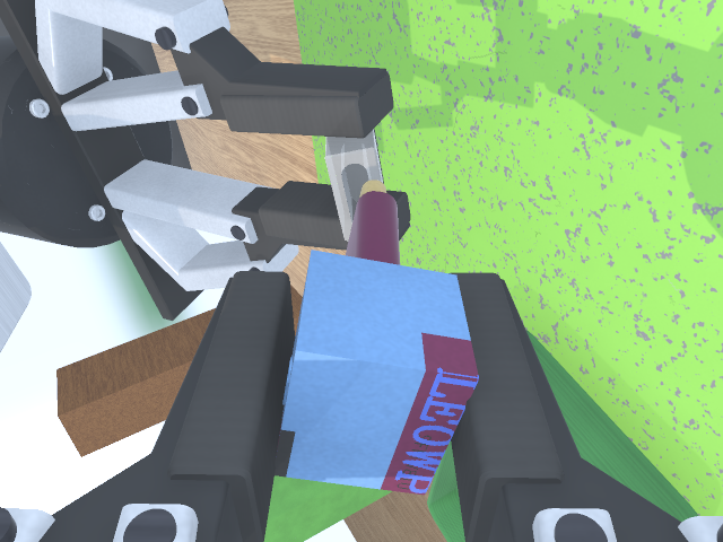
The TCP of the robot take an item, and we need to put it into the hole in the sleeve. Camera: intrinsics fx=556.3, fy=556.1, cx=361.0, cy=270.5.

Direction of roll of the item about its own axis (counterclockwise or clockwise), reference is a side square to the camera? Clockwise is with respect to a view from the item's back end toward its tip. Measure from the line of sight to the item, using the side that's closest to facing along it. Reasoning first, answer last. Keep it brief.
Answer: Across its tip, its midline runs from (356, 210) to (379, 214)
Square to the camera, that would run from (356, 212) to (379, 212)
So it's rolled about 12° clockwise
So: clockwise
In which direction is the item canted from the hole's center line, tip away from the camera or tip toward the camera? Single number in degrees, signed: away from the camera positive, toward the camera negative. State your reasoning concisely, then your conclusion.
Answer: Tip at (368, 212)
50 mm back along its center line: (367, 399)
If it were straight, that would be at (383, 407)
The difference has a component of 8.3 px toward the camera
At about 4.88 px/mm, that's 8.3 / 4.88 = 1.7 mm
Its back end leans asin(1.7 / 50) = 2° that way, so its tip points away from the camera
So: 2
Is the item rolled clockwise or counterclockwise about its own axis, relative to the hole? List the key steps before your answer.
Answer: Across its tip, its midline runs from (356, 210) to (379, 214)
Matched to the hole, that would run from (356, 214) to (379, 210)
So it's rolled about 22° clockwise
So: clockwise
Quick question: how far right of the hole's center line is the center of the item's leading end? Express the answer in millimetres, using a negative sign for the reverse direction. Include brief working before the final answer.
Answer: Tip at (368, 212), hole at (359, 197)
Gap along the axis ≈ 4.2 mm
Pushed straight in, it lands at (367, 202)
Its miss has a component of 7.8 px right
Scale that way ≈ 4.75 px/mm
Offset = 7.8 / 4.75 = 1.6 mm
So: 1.6
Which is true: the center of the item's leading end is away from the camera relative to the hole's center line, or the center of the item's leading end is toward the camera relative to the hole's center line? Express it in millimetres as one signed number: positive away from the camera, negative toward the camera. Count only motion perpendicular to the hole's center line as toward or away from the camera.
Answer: 1.1
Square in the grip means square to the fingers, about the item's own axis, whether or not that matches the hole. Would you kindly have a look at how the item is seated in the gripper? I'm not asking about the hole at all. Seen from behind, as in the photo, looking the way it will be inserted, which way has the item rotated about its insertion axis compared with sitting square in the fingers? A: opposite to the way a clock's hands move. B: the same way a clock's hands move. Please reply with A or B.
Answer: B
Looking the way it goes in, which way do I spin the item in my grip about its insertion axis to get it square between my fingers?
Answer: Counterclockwise
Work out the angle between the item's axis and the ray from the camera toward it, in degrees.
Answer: 30
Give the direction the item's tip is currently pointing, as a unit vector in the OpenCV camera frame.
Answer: [0.01, -0.58, 0.81]
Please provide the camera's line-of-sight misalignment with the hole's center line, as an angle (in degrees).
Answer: 30
